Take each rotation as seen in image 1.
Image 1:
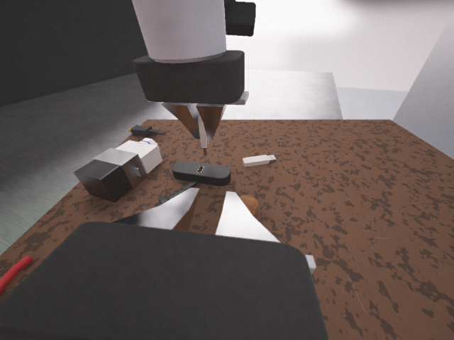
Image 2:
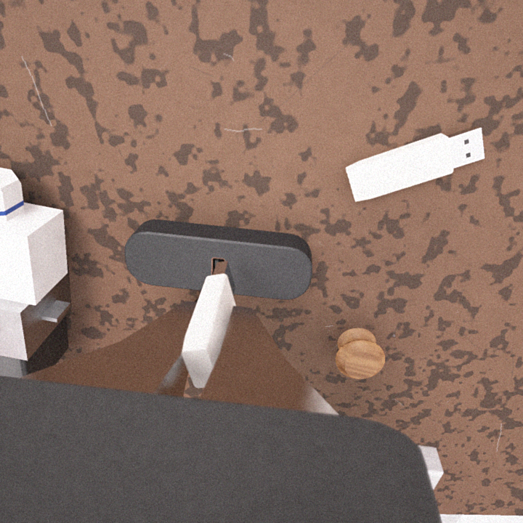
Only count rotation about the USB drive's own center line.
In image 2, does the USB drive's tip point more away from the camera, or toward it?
away
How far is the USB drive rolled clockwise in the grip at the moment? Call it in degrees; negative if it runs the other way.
-16
